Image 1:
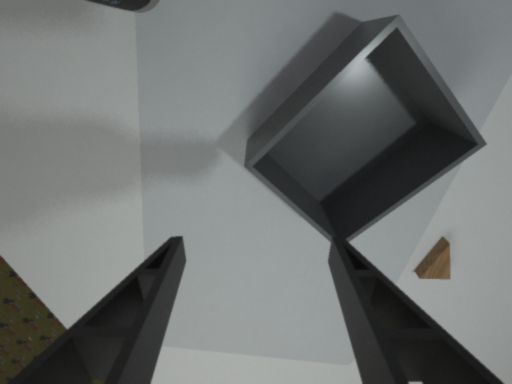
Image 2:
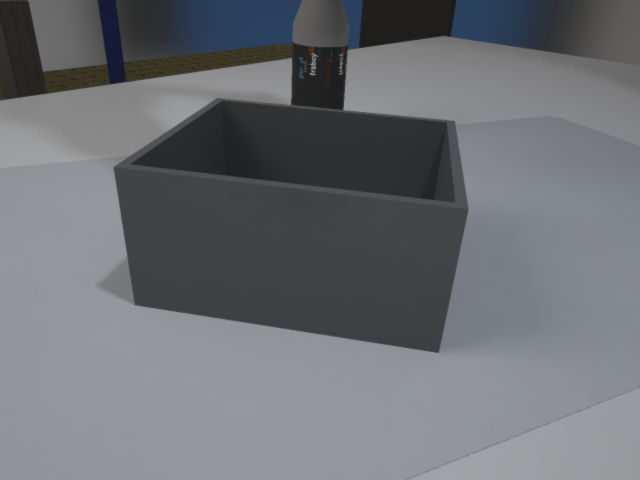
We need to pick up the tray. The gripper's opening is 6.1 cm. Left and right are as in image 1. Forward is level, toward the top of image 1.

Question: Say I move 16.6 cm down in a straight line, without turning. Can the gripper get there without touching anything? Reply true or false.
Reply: false
